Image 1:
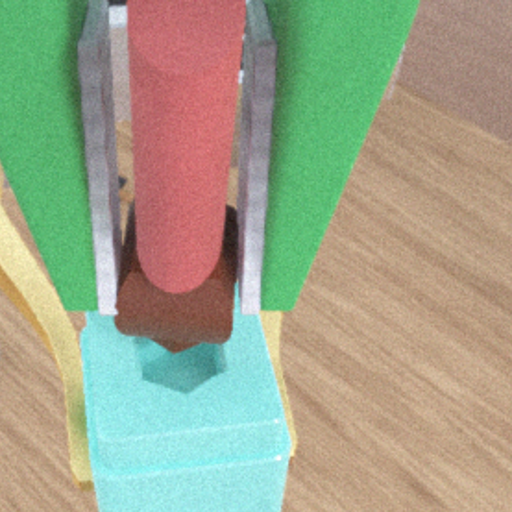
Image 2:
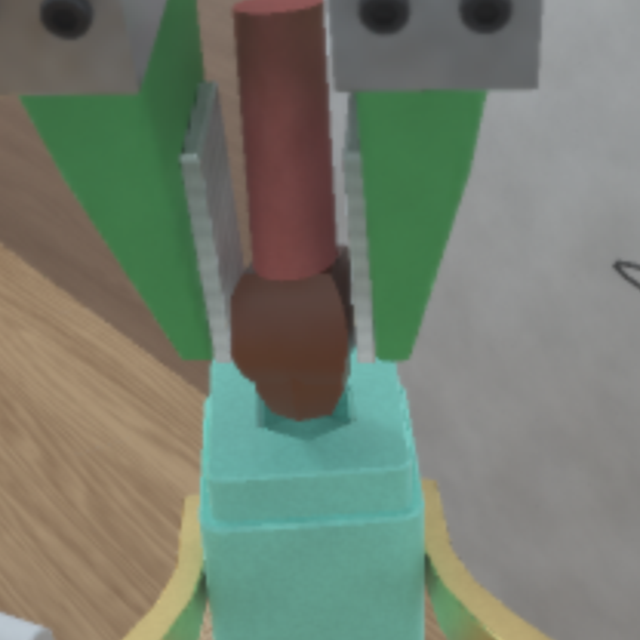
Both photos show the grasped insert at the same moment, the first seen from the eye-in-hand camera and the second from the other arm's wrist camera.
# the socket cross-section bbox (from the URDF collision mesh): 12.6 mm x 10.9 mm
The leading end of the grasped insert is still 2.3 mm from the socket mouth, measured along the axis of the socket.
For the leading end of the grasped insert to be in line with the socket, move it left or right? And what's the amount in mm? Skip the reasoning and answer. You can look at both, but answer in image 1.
right, 0.3 mm
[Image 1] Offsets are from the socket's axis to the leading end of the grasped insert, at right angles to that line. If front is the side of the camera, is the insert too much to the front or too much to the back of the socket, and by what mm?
Too much to the back, 3.0 mm.
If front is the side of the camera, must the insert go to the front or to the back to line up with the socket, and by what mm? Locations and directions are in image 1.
To the front, 3.0 mm.
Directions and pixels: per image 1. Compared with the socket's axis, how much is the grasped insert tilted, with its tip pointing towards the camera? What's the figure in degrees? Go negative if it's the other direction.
-11
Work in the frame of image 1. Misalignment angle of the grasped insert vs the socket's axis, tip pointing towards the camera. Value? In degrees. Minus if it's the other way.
-11
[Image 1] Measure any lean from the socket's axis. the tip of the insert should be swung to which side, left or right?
right
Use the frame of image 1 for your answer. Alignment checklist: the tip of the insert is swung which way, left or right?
left
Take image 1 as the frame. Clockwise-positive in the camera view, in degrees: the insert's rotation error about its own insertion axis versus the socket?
12°
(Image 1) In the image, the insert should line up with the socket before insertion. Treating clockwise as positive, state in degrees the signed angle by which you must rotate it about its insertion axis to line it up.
-12°
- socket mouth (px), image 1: [179, 354]
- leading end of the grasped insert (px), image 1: [177, 327]
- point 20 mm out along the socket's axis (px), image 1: [177, 240]
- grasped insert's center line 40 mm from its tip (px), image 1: [183, 95]
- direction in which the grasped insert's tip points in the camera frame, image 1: [-0.04, 0.41, 0.91]
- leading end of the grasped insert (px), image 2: [305, 406]
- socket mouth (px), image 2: [305, 406]
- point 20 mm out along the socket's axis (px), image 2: [298, 271]
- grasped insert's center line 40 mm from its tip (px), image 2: [284, 85]
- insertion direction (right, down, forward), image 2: [0.02, 0.85, 0.52]
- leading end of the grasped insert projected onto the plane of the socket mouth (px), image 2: [306, 420]
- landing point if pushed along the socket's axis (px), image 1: [177, 338]
